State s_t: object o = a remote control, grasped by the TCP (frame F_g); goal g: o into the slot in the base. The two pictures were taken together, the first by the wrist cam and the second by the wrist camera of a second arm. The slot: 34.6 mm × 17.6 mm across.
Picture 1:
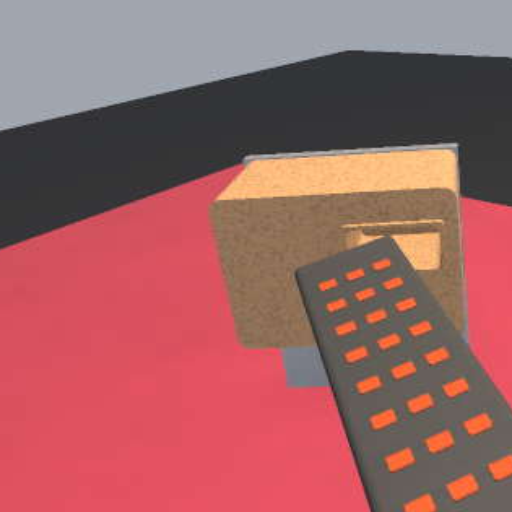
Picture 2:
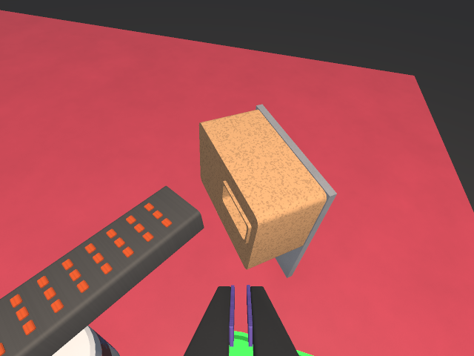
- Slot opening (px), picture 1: (394, 250)
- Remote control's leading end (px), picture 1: (350, 272)
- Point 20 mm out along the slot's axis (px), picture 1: (388, 276)
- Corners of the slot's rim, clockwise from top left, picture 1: (344, 231), (439, 225), (442, 268), (350, 273)
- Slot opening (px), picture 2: (233, 212)
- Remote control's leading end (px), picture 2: (184, 206)
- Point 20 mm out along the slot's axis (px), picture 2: (203, 222)
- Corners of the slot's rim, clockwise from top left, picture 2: (223, 183), (247, 226), (244, 241), (222, 199)
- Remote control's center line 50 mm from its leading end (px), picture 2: (110, 262)
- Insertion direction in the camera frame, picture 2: [0.90, -0.28, 0.33]
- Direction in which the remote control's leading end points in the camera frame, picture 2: [0.69, -0.54, 0.49]
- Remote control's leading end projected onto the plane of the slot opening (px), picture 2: (227, 192)
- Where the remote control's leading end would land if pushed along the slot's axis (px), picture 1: (361, 235)
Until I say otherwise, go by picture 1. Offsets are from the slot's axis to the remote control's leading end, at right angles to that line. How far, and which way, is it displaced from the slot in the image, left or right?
12.7 mm left
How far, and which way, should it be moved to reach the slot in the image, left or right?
12.7 mm right
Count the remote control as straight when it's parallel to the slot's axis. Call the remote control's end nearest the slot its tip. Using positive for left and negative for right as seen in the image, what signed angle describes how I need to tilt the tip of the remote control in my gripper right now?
-21°
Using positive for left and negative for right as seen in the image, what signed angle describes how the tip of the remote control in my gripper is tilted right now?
21°
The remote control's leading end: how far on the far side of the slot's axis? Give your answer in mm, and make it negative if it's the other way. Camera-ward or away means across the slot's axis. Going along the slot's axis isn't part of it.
-2.5
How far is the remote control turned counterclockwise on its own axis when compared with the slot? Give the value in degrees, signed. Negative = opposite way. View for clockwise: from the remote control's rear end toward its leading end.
9
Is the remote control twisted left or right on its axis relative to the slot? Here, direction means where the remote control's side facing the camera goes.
Left
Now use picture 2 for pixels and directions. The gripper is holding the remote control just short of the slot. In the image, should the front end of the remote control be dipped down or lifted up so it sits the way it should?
down
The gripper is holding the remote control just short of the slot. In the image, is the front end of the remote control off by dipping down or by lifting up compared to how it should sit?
up
